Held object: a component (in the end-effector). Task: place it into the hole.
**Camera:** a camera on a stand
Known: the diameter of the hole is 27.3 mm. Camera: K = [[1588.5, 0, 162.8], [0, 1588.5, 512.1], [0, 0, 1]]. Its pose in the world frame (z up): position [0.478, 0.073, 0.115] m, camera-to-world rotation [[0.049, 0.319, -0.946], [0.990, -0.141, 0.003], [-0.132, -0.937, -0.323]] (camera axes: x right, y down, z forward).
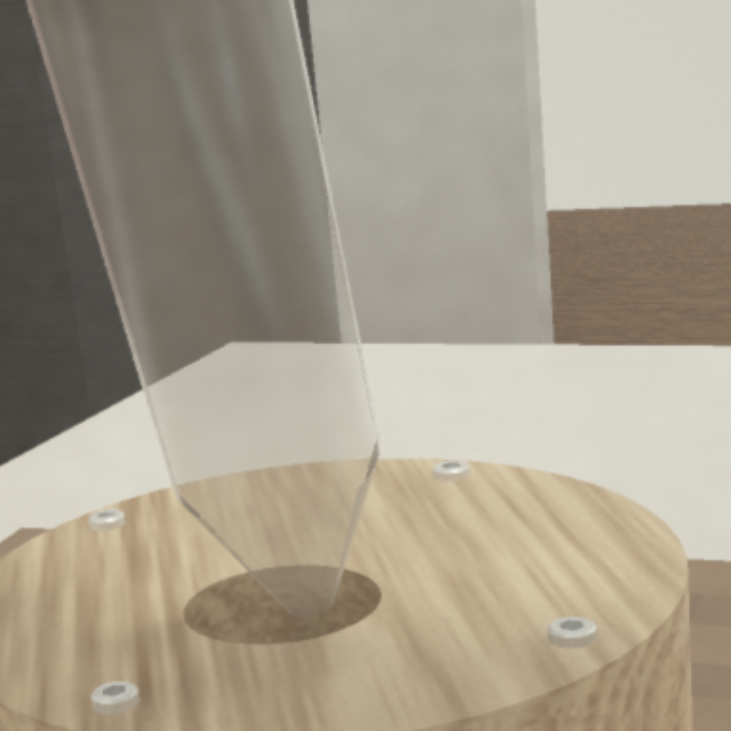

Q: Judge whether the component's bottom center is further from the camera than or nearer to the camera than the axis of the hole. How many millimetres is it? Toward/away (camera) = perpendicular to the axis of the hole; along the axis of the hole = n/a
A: 8.7 mm nearer

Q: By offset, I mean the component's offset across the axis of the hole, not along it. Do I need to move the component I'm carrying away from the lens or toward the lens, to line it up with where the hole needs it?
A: I need to move it away from the lens.

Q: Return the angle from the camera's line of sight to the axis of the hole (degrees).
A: 67

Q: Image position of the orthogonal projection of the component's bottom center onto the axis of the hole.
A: [278, 579]

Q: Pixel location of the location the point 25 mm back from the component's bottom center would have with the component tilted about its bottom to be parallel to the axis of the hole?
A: [289, 418]

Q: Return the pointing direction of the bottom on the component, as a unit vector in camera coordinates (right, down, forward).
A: [0.24, 0.77, 0.59]

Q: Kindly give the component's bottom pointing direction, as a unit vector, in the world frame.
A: [-0.30, 0.13, -0.95]

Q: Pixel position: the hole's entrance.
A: [281, 602]

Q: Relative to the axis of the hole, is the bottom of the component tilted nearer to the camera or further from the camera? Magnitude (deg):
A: 18 degrees further

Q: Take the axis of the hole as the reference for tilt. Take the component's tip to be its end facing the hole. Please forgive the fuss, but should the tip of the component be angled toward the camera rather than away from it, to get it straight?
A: Yes

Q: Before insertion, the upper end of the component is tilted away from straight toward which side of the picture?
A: Left

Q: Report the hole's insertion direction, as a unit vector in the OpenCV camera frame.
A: [0.13, 0.94, 0.32]

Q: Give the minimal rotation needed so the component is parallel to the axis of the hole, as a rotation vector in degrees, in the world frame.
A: [-8, -17, 0]

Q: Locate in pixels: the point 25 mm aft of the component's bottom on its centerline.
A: [272, 449]

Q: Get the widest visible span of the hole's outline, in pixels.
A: 199

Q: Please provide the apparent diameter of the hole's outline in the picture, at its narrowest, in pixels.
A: 76

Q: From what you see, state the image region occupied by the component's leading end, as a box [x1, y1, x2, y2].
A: [285, 584, 334, 617]

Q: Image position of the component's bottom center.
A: [309, 601]

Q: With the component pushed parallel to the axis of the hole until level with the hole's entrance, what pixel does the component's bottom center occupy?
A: [312, 624]

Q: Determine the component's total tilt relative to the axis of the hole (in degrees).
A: 19
